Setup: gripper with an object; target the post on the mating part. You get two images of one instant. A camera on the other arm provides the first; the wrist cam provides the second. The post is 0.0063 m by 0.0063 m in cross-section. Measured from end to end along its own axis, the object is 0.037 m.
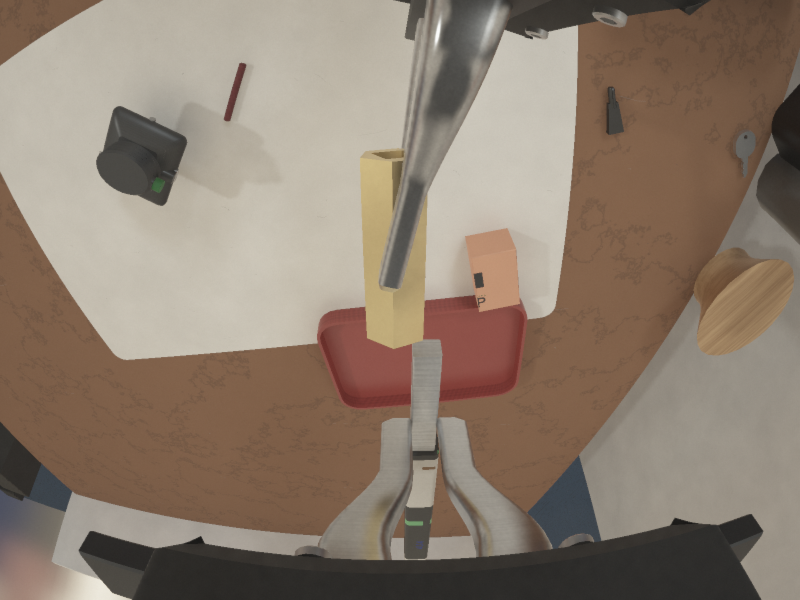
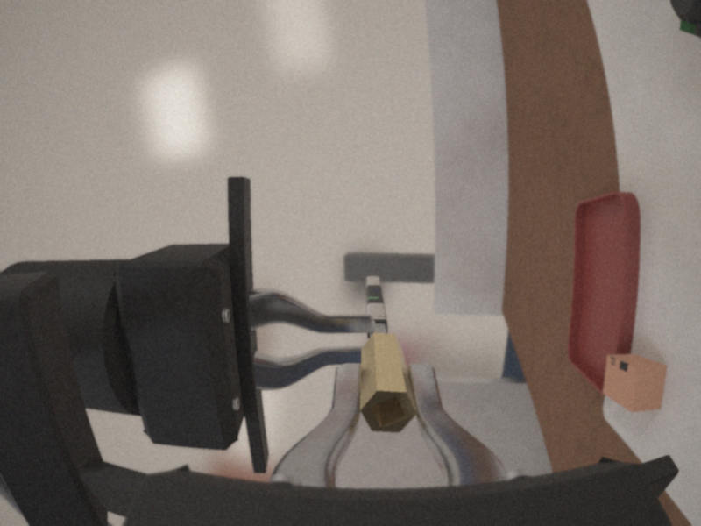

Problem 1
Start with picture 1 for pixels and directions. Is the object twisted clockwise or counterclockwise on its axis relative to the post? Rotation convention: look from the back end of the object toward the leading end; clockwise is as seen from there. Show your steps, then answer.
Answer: Across its leading end, its midline runs from (369, 338) to (422, 324)
Matched to the post, that would run from (366, 331) to (425, 331)
So it's rolled about 26° counterclockwise
Answer: Counterclockwise
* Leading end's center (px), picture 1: (396, 331)
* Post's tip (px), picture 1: (427, 347)
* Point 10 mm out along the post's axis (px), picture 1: (428, 309)
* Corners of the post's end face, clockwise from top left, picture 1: (412, 339), (440, 339), (442, 356), (412, 356)
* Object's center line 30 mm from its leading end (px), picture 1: (395, 193)
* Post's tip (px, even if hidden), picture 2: (380, 362)
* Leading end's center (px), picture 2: (382, 349)
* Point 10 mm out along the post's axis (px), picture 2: (381, 376)
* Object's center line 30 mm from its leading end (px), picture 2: (387, 396)
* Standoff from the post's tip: 4.3 mm
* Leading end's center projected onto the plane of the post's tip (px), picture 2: (381, 344)
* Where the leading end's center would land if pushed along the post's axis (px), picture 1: (396, 347)
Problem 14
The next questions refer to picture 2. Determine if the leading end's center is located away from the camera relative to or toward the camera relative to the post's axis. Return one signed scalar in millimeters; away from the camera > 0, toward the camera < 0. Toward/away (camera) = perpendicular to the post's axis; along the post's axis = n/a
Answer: -6.7
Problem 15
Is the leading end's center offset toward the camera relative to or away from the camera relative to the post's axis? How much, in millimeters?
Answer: Toward, 6.7 mm
